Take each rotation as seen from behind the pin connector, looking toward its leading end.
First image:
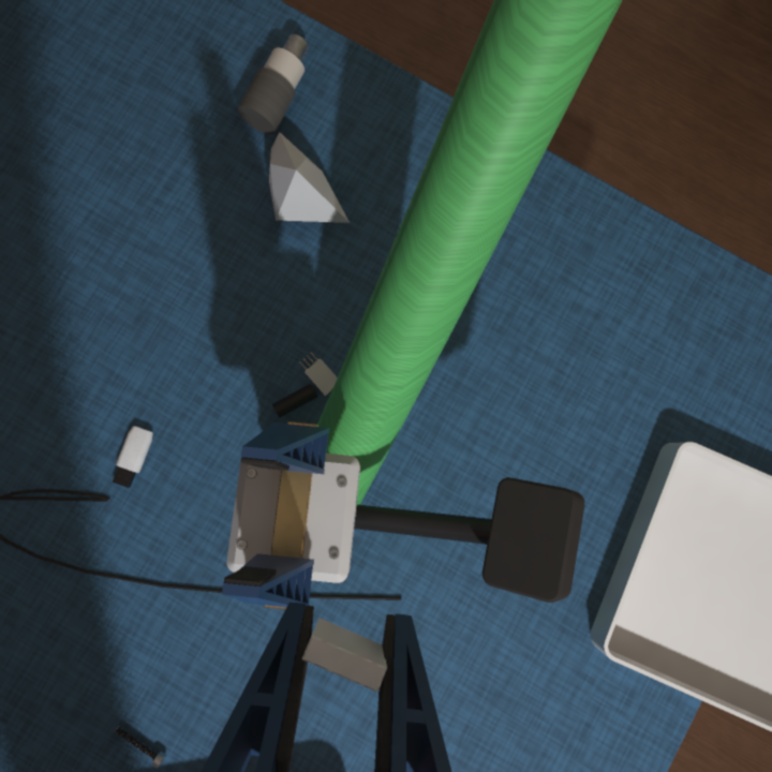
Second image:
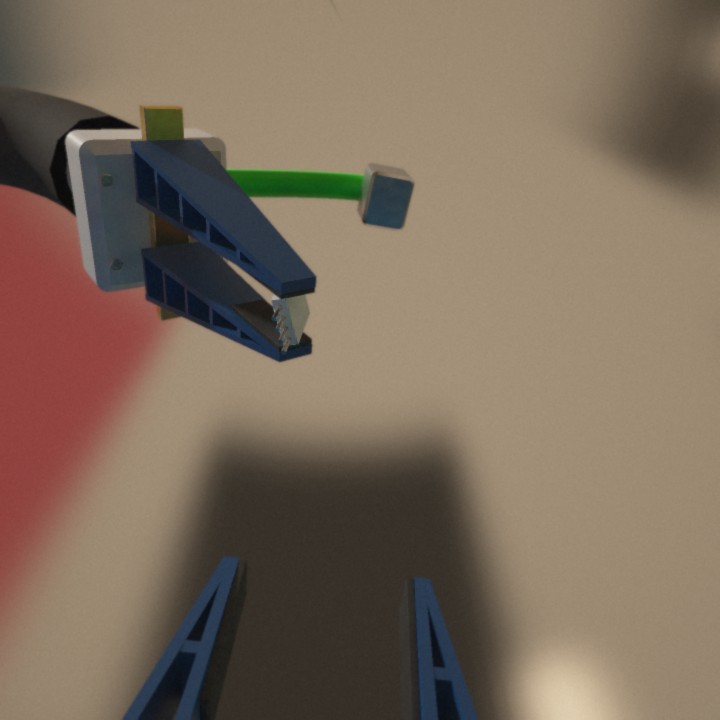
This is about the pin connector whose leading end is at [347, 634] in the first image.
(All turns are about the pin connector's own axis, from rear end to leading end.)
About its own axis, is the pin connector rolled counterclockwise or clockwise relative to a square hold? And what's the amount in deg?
clockwise, 16°
